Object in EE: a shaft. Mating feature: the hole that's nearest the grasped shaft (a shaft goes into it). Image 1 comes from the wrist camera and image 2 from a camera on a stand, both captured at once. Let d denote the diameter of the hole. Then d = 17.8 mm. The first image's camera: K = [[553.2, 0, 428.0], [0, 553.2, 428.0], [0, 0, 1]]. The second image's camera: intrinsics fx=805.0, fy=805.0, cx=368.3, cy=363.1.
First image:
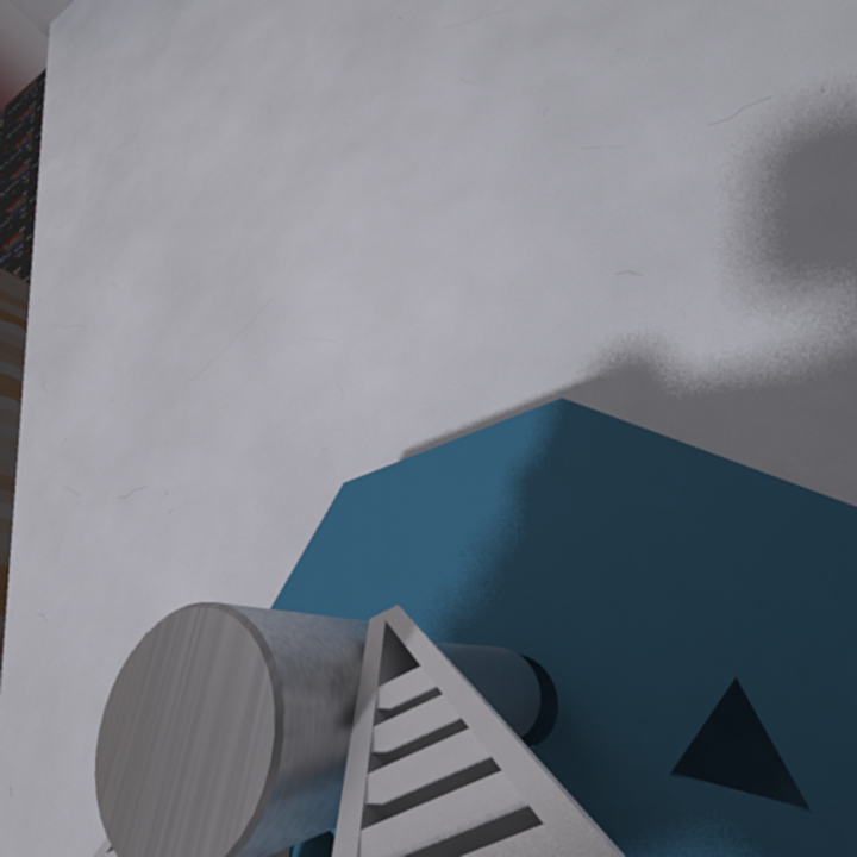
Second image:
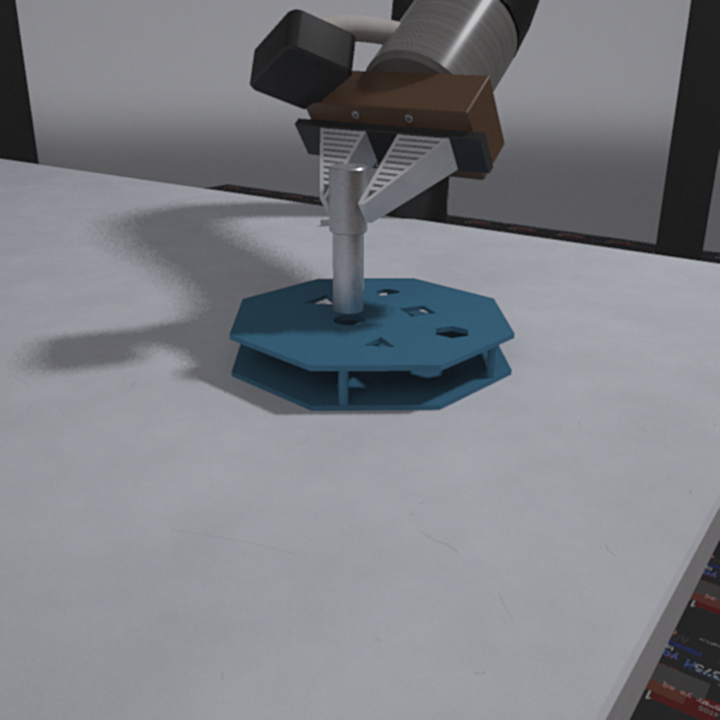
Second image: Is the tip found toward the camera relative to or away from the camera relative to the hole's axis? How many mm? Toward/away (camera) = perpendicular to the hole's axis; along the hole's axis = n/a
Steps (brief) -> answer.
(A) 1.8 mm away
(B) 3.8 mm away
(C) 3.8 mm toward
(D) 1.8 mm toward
The second image: tip at (348,308), hole at (349,320)
The first image: tip at (498,693), hole at (515,700)
Let g be the gap along the axis, d the offset away from the second image's camera, and s the offset to the right in the second image
s ≈ -0.6 mm
In the second image it looks 6.3 mm out along the axis: 0.95 g + 0.32 d = 6.3
In the first image it looks 3.1 mm out along the axis: 0.31 g - 0.69 d + 0.66 s = 3.1
Solving: g = 7.2 mm, d = -1.8 mm
Final answer: D
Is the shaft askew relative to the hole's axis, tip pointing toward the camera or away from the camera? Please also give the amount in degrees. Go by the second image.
0 deg
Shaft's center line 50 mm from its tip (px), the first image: (362,710)
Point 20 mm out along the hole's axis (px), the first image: (481,706)
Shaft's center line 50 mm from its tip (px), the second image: (348,219)
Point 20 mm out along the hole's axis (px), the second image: (349,285)
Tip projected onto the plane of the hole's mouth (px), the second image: (348,321)
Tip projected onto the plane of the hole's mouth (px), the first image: (509,691)
